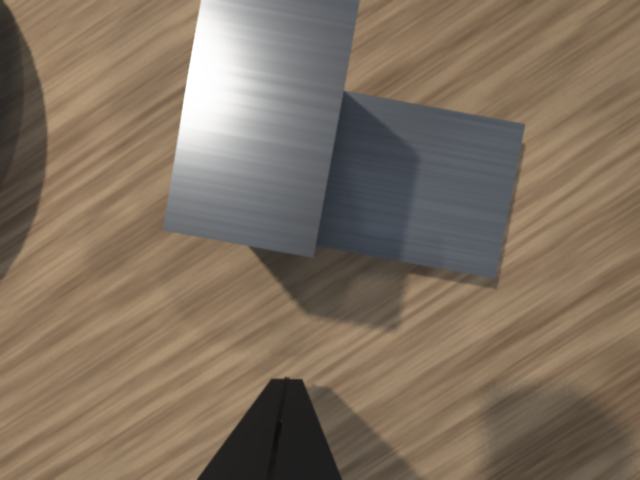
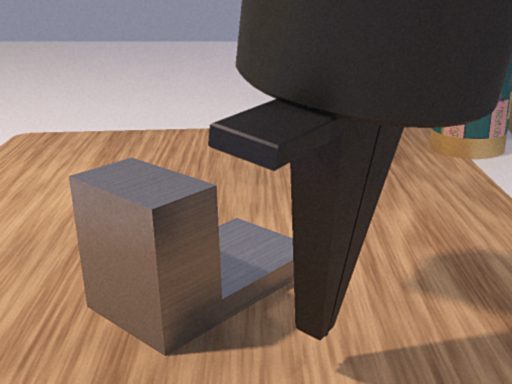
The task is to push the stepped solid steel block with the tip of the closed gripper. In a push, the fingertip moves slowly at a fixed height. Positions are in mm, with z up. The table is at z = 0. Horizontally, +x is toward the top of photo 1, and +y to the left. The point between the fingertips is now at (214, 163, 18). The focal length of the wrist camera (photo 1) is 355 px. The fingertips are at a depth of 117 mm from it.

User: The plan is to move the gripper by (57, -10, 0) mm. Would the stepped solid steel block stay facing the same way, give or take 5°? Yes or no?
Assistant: Yes
